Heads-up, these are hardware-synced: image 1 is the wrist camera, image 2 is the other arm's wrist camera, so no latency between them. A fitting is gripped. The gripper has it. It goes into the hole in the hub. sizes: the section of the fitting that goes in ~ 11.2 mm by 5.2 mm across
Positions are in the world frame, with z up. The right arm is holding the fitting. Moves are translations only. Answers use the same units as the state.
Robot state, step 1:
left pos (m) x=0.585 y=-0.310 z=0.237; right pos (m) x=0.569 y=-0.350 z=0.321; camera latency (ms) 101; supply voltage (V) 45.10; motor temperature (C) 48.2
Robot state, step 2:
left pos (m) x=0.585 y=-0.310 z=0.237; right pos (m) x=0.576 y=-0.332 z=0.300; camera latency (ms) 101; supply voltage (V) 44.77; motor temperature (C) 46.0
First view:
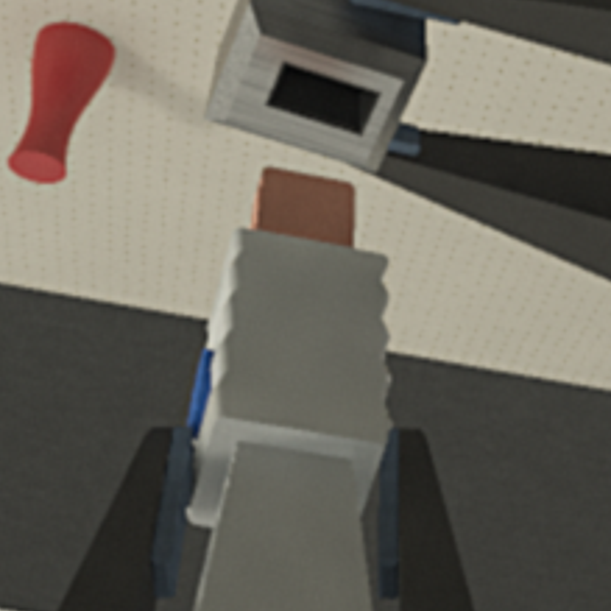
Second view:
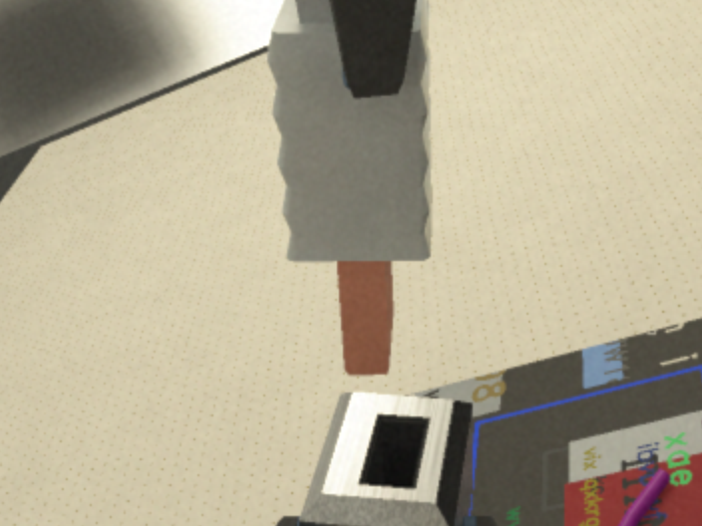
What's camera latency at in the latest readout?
101 ms
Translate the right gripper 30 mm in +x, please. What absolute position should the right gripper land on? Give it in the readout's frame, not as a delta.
x=0.606 y=-0.332 z=0.300
